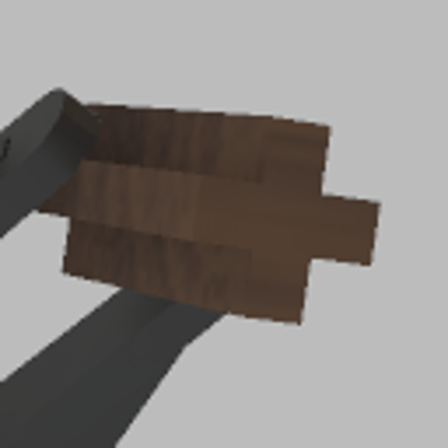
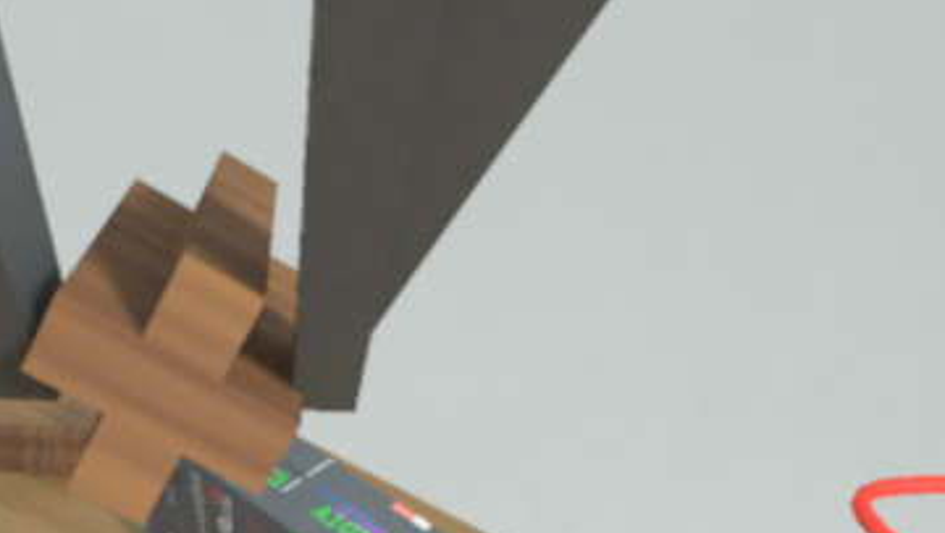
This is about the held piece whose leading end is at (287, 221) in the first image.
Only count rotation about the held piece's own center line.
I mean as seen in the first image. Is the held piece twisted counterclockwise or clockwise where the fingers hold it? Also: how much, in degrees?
Counterclockwise, 27 degrees
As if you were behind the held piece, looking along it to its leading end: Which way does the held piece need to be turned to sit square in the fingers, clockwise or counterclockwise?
Counterclockwise
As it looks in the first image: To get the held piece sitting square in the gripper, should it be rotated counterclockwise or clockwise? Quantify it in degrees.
Clockwise, 27 degrees
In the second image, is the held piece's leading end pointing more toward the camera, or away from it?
Away
